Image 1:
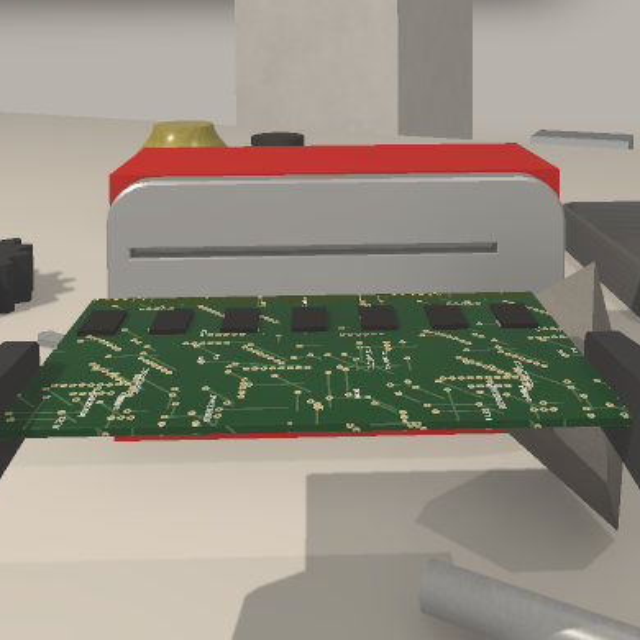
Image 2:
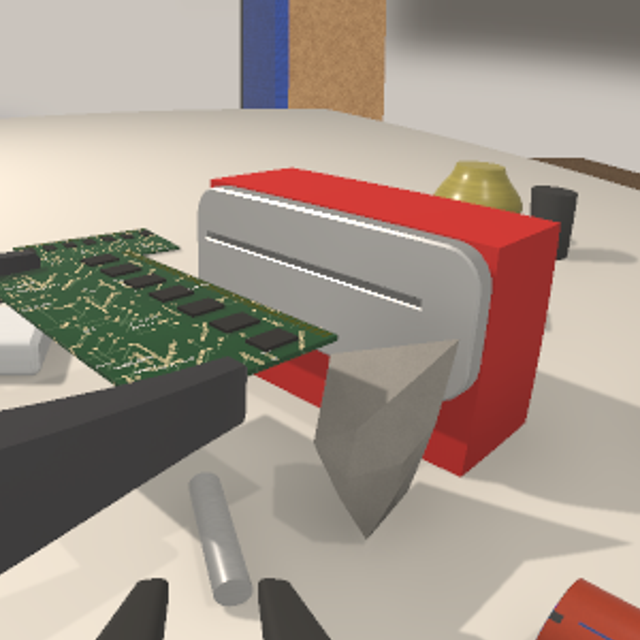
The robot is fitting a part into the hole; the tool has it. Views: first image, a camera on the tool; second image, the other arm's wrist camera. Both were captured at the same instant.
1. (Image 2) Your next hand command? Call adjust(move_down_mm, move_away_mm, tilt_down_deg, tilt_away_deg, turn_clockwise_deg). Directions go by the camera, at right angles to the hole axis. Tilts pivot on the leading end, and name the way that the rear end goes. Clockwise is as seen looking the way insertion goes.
adjust(0.1, -0.4, 0, 0, 0)
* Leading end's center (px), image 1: [313, 298]
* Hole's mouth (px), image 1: [314, 251]
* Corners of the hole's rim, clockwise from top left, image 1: [135, 249], [491, 243], [491, 253], [136, 258]
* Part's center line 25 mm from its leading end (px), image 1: [314, 343]
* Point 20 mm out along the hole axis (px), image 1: [315, 275]
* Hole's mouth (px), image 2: [298, 264]
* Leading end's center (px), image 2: [215, 287]
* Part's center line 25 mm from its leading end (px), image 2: [146, 305]
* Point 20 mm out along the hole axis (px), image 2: [254, 276]
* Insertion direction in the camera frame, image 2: [0.78, -0.19, 0.60]
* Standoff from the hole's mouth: 35.8 mm
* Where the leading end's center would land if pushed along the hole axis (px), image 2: [297, 264]
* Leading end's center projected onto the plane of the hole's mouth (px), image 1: [313, 251]
